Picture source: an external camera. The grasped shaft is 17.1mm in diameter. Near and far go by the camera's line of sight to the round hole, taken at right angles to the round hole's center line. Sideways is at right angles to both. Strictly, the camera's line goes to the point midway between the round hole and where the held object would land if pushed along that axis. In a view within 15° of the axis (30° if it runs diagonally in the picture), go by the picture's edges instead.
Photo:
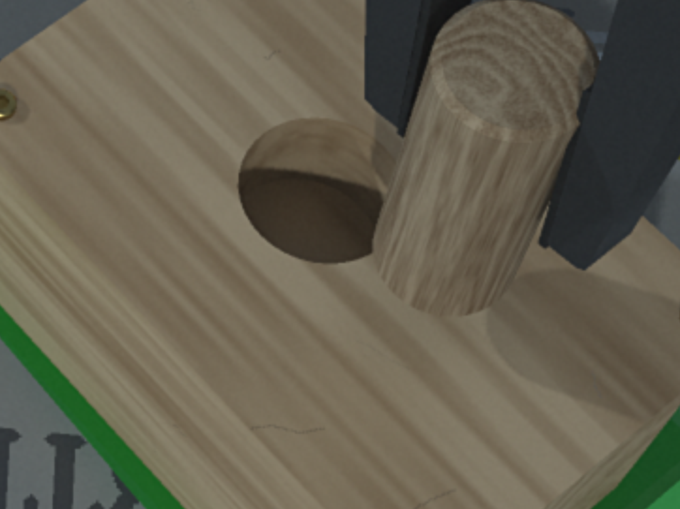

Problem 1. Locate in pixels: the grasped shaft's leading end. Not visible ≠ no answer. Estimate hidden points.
(443, 254)
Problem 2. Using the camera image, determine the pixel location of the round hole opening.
(321, 189)
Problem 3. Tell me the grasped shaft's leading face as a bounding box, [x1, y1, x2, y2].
[380, 198, 507, 312]
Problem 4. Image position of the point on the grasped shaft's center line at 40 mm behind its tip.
(502, 102)
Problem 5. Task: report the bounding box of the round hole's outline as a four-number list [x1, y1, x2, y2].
[238, 117, 405, 263]
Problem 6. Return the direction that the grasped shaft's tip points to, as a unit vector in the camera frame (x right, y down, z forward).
[0.10, 0.45, 0.89]
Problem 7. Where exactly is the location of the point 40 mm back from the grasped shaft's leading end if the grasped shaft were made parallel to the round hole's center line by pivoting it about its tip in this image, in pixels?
(524, 85)
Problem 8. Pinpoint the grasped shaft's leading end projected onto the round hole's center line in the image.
(333, 155)
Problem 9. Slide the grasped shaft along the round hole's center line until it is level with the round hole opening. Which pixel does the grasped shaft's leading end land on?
(428, 286)
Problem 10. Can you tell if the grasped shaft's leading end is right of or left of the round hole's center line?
Right
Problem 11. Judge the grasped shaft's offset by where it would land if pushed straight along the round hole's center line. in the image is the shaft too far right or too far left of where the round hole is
too far right
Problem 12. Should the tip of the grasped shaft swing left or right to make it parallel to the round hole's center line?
Left
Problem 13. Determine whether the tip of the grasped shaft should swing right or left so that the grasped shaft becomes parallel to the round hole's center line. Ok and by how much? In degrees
Left, 2 degrees
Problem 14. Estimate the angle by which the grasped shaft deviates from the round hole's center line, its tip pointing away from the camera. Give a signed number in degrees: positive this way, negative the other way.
+4
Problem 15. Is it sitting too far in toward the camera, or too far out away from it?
Too far in toward the camera
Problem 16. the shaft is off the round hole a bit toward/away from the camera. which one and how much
toward, 7 mm
